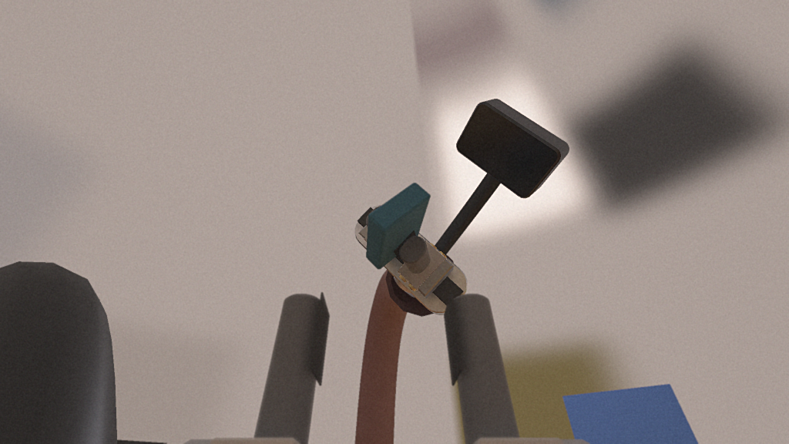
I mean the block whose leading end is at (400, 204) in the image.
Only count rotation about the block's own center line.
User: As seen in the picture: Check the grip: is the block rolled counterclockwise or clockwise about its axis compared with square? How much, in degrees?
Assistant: clockwise, 2°
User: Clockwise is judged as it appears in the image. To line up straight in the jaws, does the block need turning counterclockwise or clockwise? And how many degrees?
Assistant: counterclockwise, 2°
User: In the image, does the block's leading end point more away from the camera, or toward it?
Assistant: toward
